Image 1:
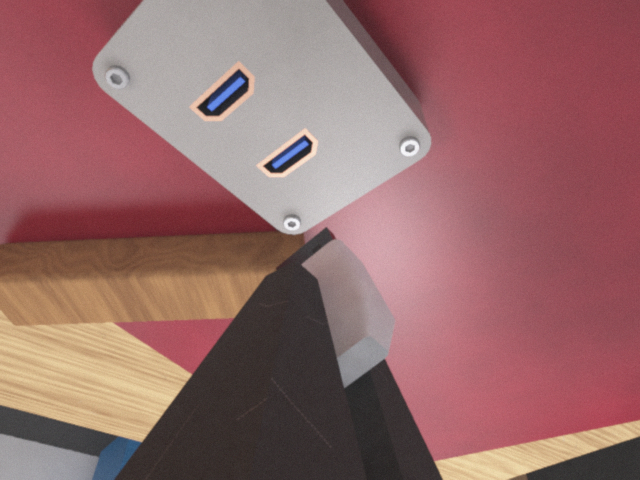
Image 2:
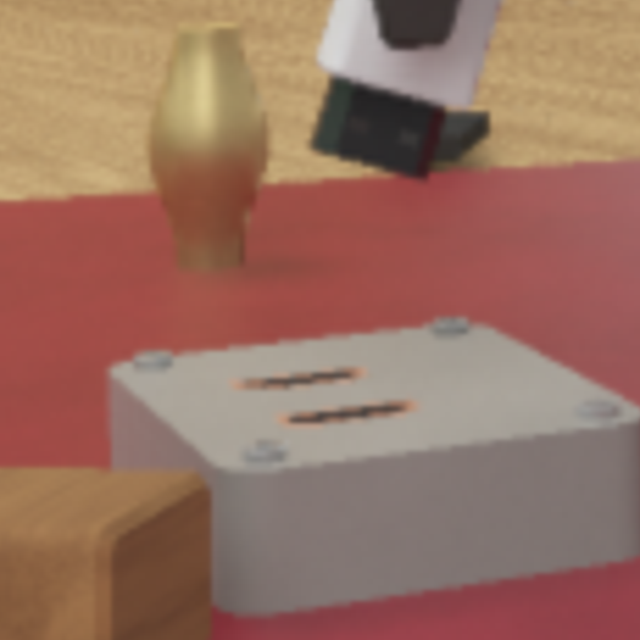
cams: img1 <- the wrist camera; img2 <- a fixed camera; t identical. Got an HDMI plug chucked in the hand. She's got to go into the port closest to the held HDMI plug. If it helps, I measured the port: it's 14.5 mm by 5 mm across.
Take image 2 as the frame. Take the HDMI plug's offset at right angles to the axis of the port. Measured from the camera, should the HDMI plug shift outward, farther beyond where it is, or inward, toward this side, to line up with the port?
Outward

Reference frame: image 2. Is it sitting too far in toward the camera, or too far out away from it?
Too far in toward the camera

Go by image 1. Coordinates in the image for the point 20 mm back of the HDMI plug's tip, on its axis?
[331, 313]

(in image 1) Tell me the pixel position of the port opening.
[289, 156]

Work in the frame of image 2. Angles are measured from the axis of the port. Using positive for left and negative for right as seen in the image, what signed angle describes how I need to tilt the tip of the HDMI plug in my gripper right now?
-18°

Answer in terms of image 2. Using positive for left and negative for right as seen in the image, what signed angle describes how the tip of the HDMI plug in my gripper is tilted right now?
18°

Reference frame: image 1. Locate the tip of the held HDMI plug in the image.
[307, 253]

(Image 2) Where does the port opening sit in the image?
[350, 413]

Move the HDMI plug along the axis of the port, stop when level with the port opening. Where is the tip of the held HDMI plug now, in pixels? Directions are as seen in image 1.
[309, 171]

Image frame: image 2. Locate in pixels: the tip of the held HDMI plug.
[368, 166]

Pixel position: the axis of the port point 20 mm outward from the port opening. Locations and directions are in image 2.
[347, 239]

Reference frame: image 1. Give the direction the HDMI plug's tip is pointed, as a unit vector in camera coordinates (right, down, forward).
[-0.24, -0.51, 0.82]

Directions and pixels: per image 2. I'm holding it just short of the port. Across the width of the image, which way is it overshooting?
To the right.

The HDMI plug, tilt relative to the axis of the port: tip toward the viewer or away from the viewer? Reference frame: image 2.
Toward

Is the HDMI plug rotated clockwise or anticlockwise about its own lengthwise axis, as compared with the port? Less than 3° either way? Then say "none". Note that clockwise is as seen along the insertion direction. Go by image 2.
Clockwise

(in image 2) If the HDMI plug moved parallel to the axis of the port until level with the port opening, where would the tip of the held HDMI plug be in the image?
[372, 424]

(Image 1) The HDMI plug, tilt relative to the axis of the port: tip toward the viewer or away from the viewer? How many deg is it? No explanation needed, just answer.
14° away

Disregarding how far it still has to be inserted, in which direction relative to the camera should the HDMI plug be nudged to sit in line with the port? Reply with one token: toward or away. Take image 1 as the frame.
toward

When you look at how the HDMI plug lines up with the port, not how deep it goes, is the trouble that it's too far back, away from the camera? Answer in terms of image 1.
Yes
